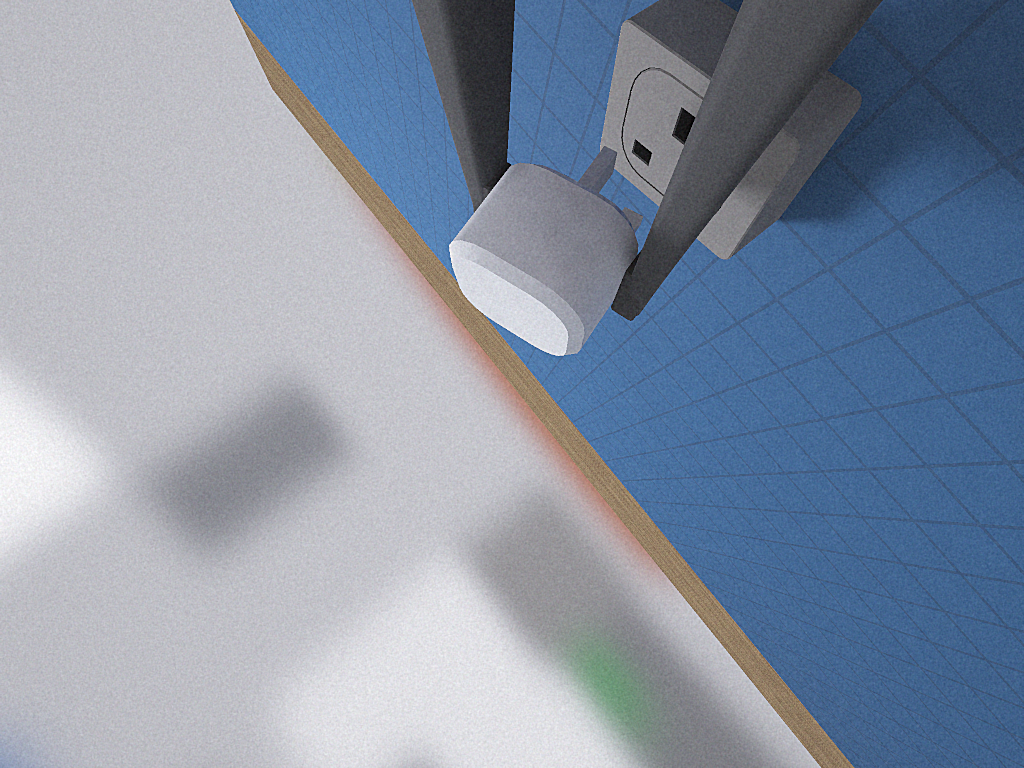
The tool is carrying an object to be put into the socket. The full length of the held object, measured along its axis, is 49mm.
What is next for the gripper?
Tilt the object's back end 17 deg toward the top of the picture and 3 deg further from the camera, pivoting on its tip. Turn it 3 deg anticlockwise, as seen from its back end. Shift the object 5 mm toward the bottom of the picture and 2 mm nearer to the camera. Then push it straight in.
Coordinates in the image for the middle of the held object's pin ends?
(606, 177)
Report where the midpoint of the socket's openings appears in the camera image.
(675, 148)
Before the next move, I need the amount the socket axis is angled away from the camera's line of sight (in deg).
49
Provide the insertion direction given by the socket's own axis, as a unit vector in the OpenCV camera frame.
[0.77, -0.60, 0.21]
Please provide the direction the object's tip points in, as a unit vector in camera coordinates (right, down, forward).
[0.56, -0.81, 0.18]
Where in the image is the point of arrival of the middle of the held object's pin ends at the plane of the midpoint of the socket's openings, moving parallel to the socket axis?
(663, 136)
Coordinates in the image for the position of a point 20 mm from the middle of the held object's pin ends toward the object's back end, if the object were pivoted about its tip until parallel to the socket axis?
(553, 213)
